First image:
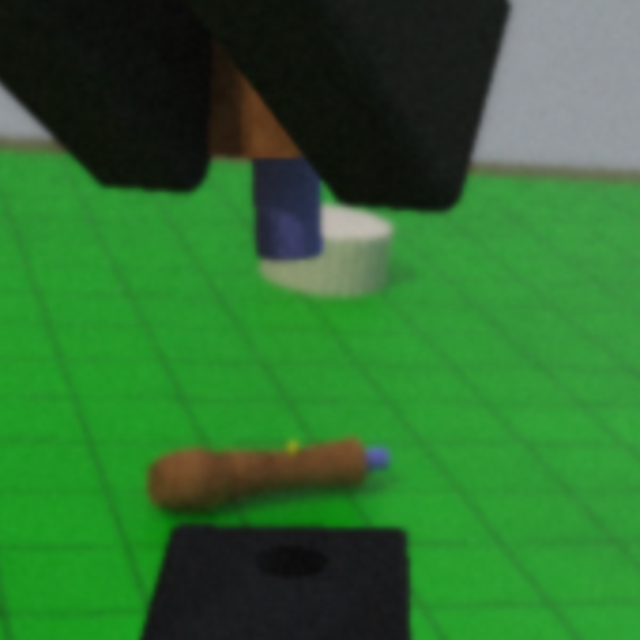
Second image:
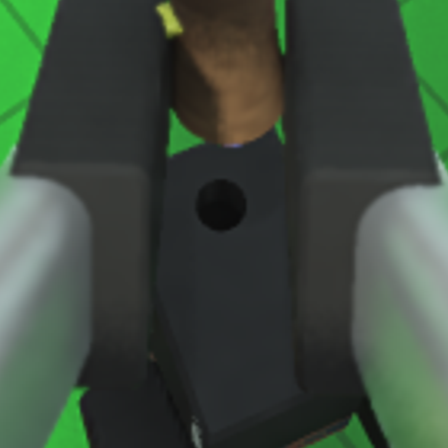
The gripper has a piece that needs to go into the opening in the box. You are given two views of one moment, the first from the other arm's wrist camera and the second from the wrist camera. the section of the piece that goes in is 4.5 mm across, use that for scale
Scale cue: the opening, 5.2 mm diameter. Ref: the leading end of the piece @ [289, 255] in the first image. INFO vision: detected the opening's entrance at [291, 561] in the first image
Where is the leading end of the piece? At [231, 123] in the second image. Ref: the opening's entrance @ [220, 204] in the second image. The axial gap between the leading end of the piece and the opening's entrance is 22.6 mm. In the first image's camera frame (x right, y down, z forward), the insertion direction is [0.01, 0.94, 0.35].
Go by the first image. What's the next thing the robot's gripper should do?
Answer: Tilt the piece's back end 6° closer to the camera, pivoting on its tip. Then slide it straight in.
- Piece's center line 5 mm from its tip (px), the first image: [286, 180]
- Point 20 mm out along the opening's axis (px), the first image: [289, 292]
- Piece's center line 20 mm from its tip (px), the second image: [223, 11]
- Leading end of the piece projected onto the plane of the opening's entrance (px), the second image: [221, 204]
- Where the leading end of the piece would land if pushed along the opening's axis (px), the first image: [291, 561]
